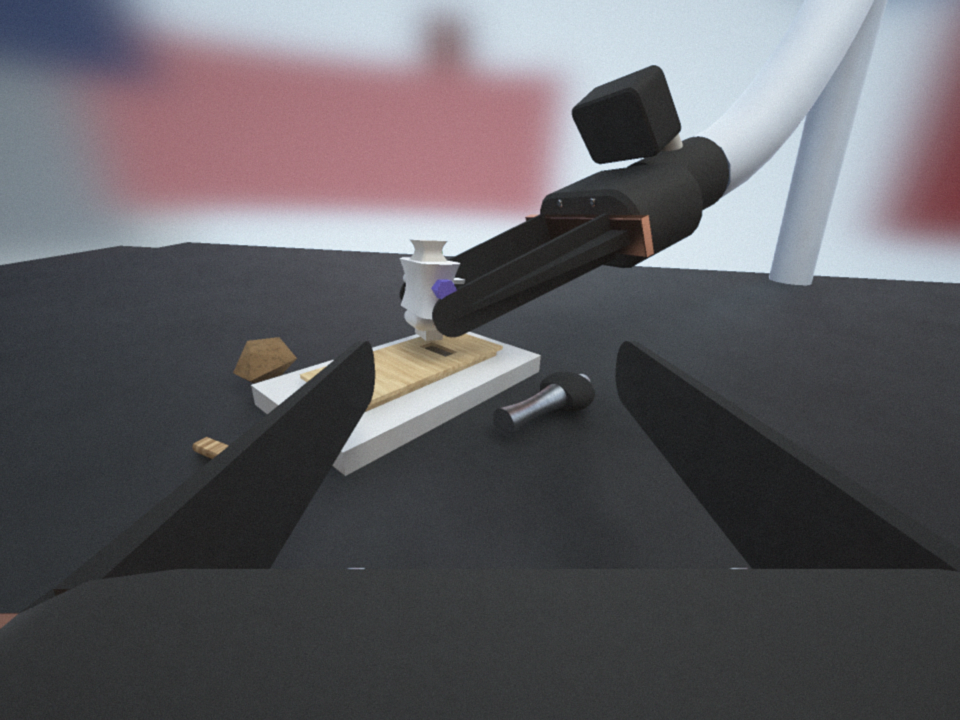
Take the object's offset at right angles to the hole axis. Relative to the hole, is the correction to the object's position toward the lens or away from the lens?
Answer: Toward the lens
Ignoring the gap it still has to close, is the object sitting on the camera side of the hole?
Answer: No
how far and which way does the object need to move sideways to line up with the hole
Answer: 5.9 mm right
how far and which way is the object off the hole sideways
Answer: 5.9 mm left
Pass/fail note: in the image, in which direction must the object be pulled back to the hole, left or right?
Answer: Right
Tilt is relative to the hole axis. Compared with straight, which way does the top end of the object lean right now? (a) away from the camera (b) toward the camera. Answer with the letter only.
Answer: a
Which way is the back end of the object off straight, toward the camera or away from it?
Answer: Away from the camera, by 7°.
